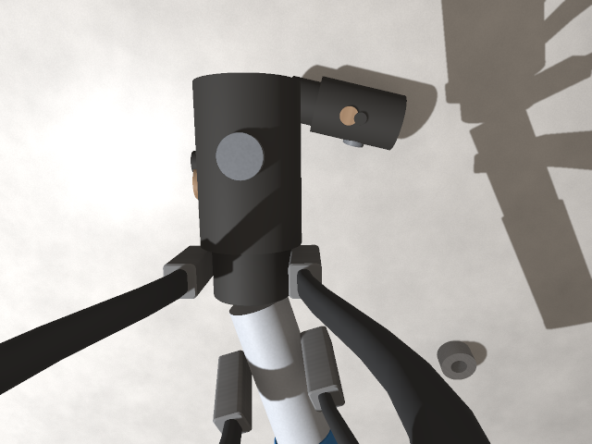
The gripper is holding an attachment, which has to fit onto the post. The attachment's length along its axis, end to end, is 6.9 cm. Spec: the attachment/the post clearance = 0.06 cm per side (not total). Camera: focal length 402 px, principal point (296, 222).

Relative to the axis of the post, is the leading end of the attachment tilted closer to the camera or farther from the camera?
farther
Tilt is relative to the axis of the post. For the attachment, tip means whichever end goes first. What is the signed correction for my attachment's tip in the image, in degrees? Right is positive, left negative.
17°
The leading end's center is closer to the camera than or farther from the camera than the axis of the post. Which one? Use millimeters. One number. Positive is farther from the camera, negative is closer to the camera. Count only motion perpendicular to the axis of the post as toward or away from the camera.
-2
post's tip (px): (257, 301)
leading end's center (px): (253, 292)
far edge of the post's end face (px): (254, 293)
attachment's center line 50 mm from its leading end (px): (248, 144)
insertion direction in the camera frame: [0.31, 0.94, 0.15]
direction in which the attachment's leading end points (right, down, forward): [0.01, 0.99, 0.16]
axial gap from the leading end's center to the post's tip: 4 mm
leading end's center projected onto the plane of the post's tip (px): (257, 302)
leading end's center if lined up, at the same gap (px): (254, 290)
